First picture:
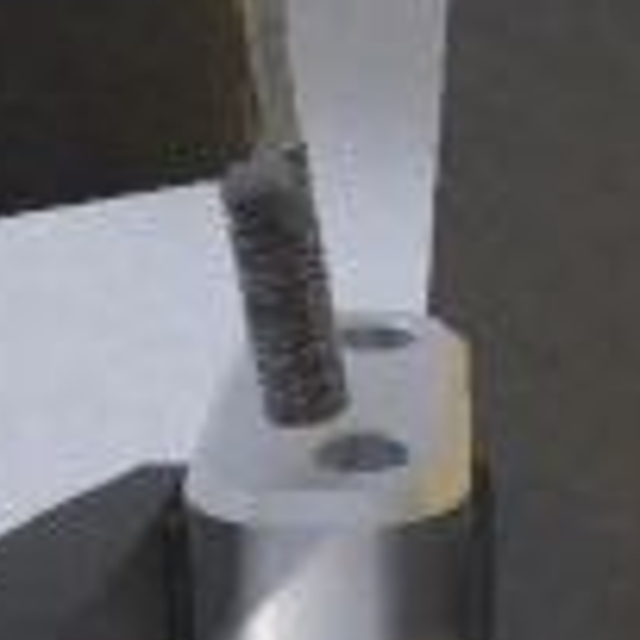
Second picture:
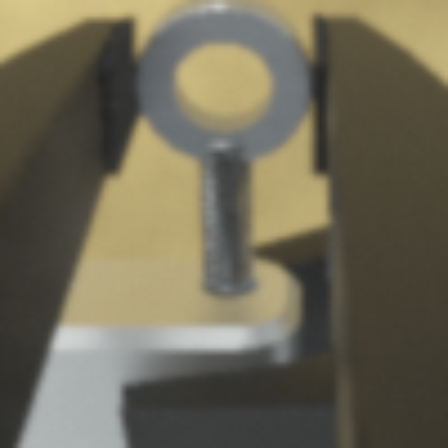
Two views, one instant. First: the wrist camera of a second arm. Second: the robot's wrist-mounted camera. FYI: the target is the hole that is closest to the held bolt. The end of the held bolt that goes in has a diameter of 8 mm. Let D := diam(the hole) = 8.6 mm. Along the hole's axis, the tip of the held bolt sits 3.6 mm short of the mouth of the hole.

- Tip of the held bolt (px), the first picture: (308, 412)
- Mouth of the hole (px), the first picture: (361, 448)
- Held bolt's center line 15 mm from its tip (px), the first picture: (277, 249)
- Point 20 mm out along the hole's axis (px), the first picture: (354, 230)
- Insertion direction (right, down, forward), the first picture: [0.00, 0.89, 0.46]
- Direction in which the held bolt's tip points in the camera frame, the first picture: [0.13, 0.87, 0.47]
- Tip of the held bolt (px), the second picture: (228, 275)
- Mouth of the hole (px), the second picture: (230, 282)
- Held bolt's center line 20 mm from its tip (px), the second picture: (225, 158)
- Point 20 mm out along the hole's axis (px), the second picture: (227, 161)
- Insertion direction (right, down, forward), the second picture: [0.00, 0.96, 0.29]
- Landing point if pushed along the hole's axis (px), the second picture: (228, 296)
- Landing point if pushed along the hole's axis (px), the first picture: (310, 449)
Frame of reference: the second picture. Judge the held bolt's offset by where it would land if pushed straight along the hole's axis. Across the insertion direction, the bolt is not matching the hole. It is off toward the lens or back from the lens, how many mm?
Toward the lens, 4.5 mm.
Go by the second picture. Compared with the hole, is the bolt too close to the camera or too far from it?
Too close
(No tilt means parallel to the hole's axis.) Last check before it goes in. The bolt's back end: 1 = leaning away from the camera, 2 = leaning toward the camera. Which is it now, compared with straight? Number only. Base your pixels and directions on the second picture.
2
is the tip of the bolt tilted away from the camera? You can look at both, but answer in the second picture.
yes
